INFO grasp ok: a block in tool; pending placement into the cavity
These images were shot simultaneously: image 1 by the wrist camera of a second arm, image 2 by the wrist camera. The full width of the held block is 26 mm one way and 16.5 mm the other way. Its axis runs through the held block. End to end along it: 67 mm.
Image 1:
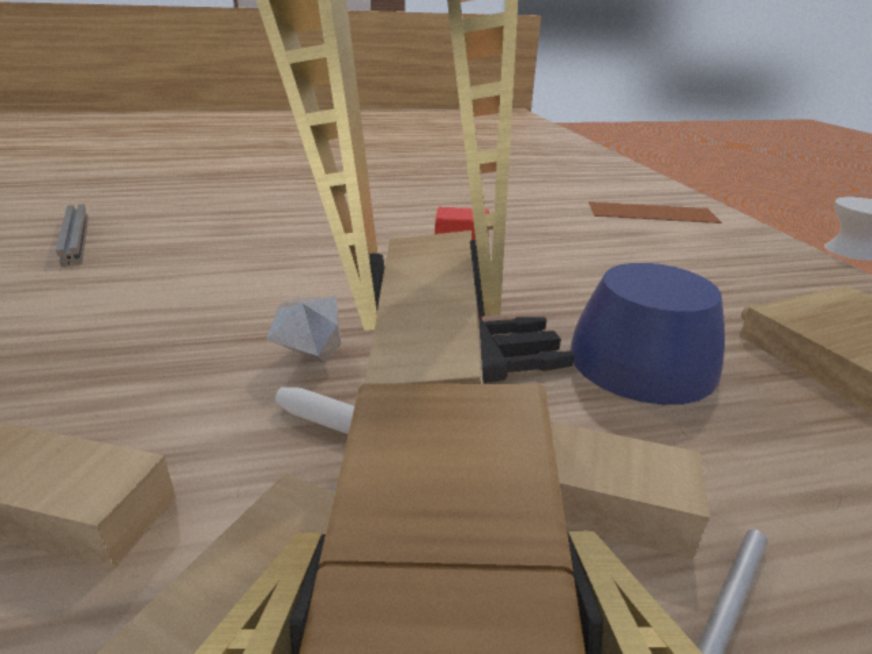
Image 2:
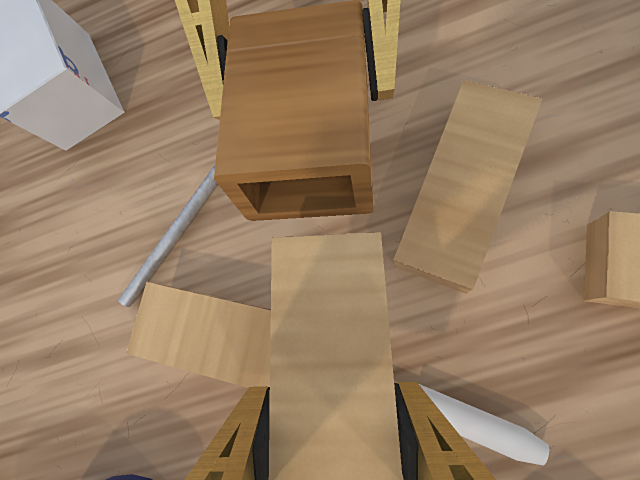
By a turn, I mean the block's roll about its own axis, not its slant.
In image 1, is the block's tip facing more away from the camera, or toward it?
Toward
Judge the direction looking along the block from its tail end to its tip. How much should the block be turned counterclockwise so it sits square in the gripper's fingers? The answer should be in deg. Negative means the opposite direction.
-1.9
